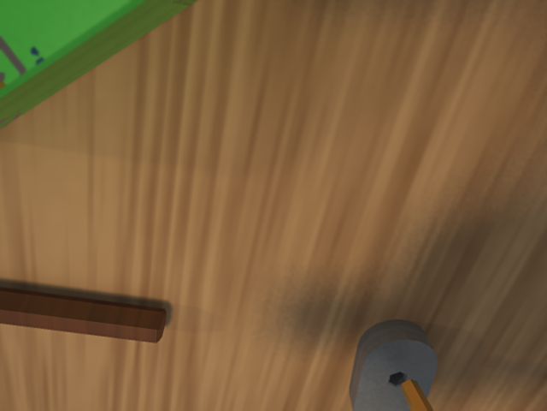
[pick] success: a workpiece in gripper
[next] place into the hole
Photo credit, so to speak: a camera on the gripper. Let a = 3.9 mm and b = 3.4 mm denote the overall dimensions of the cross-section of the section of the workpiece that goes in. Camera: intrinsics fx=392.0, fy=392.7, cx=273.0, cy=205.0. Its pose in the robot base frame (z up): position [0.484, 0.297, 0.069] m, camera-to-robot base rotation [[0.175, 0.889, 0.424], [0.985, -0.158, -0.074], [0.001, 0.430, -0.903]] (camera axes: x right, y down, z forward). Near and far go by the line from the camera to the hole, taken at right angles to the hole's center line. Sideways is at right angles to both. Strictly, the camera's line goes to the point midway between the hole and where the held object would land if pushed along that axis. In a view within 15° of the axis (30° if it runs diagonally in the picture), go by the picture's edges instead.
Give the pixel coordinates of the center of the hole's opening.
[398, 379]
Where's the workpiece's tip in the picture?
[408, 384]
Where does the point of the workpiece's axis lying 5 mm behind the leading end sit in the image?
[419, 405]
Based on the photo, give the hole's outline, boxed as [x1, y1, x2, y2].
[389, 372, 407, 386]
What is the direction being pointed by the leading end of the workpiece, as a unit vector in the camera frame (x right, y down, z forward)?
[-0.16, -0.46, 0.87]
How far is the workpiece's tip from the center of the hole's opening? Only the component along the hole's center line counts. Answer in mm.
4.2 mm
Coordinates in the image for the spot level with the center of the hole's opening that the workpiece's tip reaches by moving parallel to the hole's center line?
[402, 368]
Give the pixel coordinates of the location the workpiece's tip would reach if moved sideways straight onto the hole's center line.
[404, 395]
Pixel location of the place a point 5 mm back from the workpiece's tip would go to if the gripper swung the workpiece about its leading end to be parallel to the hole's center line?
[415, 405]
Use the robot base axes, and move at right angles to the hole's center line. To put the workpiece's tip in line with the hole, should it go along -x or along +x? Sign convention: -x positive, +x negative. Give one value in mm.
-3.4
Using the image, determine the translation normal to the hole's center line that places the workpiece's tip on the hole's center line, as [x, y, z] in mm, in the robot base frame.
[3.4, -0.9, 0.0]
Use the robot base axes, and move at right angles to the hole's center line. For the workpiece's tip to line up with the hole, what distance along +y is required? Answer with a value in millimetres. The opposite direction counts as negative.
-0.9
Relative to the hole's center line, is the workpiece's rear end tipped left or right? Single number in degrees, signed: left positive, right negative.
-8
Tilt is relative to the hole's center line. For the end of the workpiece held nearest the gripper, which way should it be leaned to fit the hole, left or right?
left
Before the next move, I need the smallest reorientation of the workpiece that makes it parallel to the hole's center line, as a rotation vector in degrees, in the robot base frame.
[9, -4, 0]
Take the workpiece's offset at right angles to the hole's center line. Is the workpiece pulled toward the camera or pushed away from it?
pulled
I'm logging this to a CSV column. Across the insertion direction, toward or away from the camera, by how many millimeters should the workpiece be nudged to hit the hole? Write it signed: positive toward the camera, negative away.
-3.1
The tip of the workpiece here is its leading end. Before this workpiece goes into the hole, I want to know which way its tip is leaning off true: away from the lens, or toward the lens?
Toward the lens
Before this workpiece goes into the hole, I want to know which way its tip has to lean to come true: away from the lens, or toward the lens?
Away from the lens
